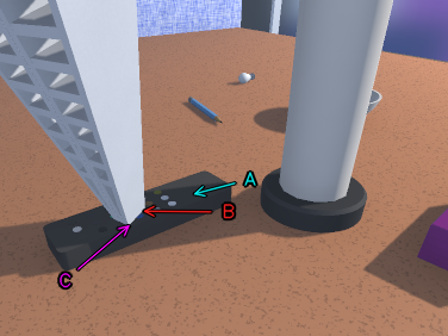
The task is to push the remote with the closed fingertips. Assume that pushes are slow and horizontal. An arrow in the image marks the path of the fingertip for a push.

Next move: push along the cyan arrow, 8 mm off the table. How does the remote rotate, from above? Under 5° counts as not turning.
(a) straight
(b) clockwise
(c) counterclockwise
a
